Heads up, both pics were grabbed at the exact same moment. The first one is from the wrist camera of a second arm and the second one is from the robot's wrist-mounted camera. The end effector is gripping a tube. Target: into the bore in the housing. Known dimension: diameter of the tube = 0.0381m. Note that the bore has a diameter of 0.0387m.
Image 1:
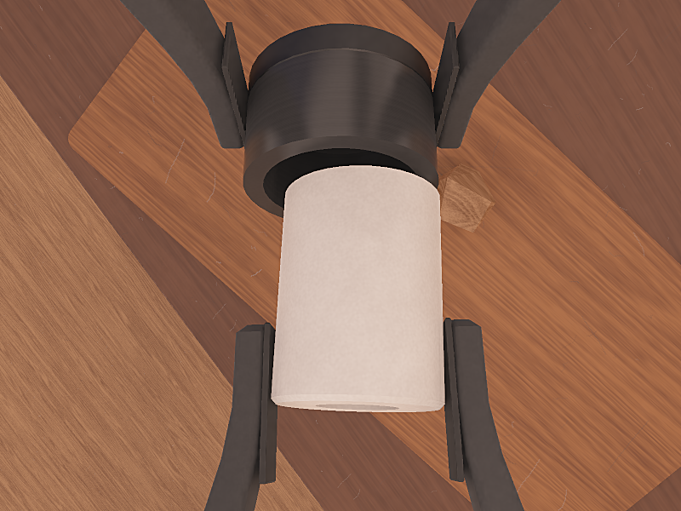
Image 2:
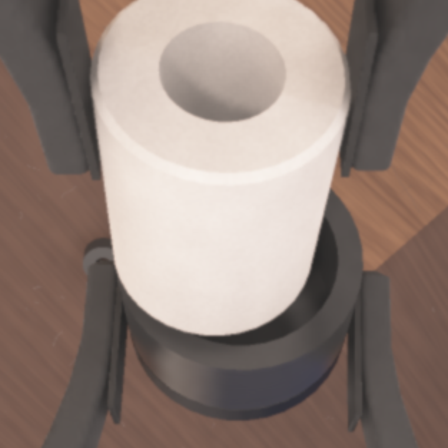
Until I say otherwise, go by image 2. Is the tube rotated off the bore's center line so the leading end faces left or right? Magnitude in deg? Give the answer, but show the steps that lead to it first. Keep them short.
Leading end at (213, 245)
30 mm back along its center line: (218, 151)
If it were straight, that would be at (211, 155)
The difference has a component of 7.1 px right
At about 6.14 px/mm, that's 7.1 / 6.14 = 1.2 mm
Its tail end leans asin(1.2 / 30) = 2° that way, so its leading end points left
Final answer: Left, 2°
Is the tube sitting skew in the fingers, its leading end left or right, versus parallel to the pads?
Left
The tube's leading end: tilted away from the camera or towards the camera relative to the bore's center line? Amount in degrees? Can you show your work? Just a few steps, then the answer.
Leading end at (213, 245)
30 mm back along its center line: (218, 151)
If it were straight, that would be at (211, 155)
The difference has a component of 4.0 px away from the camera
At about 5.14 px/mm, that's 4.0 / 5.14 = 0.8 mm
Its tail end leans asin(0.8 / 30) = 2° that way, so its leading end points towards the camera
Final answer: Towards, 2°
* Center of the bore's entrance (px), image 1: (340, 188)
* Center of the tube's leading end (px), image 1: (362, 201)
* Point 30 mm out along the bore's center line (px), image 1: (341, 304)
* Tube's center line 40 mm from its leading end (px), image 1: (358, 364)
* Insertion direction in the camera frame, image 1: [0.00, -0.94, 0.34]
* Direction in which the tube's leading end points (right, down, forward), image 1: [0.03, -0.95, 0.32]
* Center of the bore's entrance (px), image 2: (240, 255)
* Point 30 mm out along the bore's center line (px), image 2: (243, 168)
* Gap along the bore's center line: 3.7 mm
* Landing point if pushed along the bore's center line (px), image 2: (213, 255)
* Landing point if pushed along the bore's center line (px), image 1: (361, 188)
